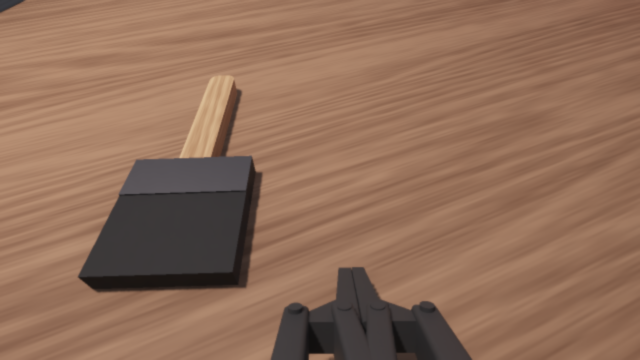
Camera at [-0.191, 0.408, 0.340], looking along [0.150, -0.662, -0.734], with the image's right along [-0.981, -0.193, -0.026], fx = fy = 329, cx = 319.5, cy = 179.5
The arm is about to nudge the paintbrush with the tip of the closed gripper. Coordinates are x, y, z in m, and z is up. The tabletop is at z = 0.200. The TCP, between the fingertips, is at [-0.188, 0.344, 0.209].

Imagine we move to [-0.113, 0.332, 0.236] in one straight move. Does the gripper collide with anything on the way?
No
